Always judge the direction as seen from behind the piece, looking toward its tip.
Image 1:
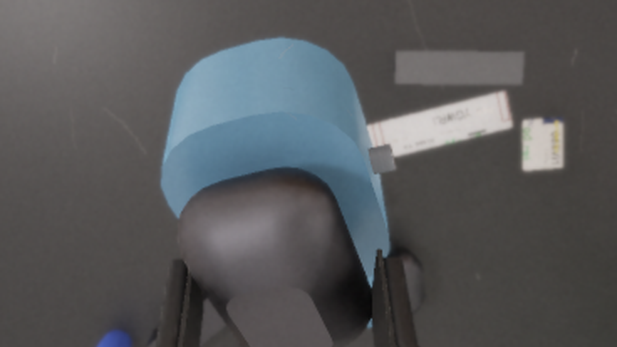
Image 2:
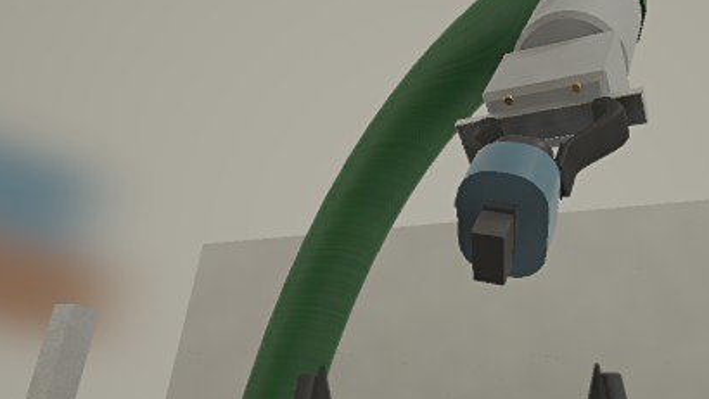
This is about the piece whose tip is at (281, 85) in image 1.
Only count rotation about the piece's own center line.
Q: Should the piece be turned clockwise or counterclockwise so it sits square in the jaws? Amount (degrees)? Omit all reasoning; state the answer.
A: Clockwise, 18 degrees

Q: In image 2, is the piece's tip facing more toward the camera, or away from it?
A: Toward
